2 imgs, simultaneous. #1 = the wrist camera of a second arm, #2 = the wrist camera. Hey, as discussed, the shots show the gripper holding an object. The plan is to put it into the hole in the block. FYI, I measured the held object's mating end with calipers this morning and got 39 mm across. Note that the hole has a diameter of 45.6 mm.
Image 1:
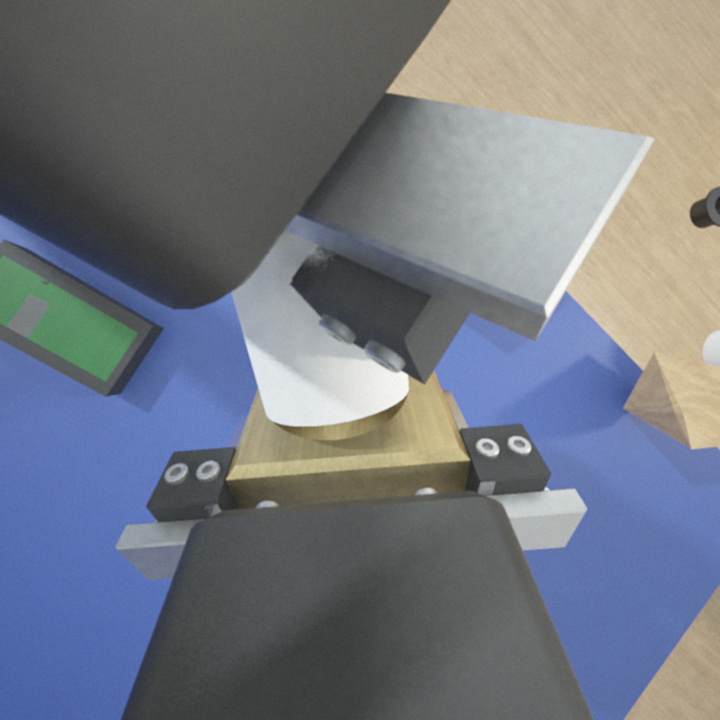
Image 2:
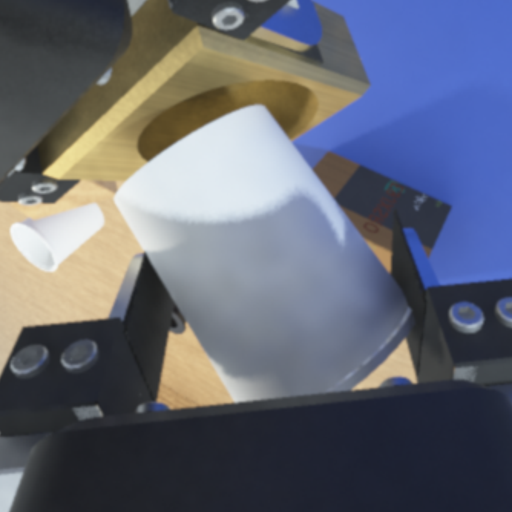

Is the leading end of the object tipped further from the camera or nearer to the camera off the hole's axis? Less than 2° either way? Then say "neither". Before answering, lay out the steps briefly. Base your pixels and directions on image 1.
If it were straight, the object would be seen about 51° from end-on
It's seen about 72° from end-on
Its back end leans 72 - 51 = 21° further from the camera, so its leading end points nearer to the camera
Final answer: Nearer
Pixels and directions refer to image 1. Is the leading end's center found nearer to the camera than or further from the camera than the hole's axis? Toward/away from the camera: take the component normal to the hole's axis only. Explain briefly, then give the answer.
Image 1: leading end at (337, 395), hole at (336, 387)
Image 2: leading end at (193, 155), hole at (231, 130)
Let g be the gap along the axis, d the offset away from image 1's camera, and s the offset to the right in image 1
s ≈ 0.0 mm
In image 1 it looks -2.4 mm out along the axis: 0.8 g + 0.61 d = -2.4
In image 2 it looks -9.8 mm across the axis (right is positive): 0.74 d - 0.68 s = -9.8
Solving: g = 7.1 mm, d = -13.2 mm
Final answer: Nearer
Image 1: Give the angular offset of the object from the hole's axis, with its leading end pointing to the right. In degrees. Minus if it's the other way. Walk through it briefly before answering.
Leading end at (337, 395)
30 mm back along its center line: (318, 285)
If it were straight, that would be at (323, 293)
The difference has a component of 4.6 px to the left
At about 4.14 px/mm, that's 4.6 / 4.14 = 1.1 mm
Its back end leans asin(1.1 / 30) = 2° that way, so its leading end points to the right
Final answer: 2
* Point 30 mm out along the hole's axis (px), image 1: (324, 300)
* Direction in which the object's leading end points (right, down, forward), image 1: [0.15, 0.96, 0.21]
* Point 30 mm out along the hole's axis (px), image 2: (266, 244)
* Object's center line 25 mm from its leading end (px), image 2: (255, 246)
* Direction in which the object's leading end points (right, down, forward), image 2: [-0.56, -0.83, 0.00]
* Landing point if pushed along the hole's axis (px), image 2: (185, 127)
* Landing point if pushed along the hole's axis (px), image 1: (340, 415)
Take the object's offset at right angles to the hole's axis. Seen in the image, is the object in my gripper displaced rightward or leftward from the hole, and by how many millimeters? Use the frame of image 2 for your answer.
Leftward, 10.2 mm
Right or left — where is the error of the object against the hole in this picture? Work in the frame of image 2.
Left
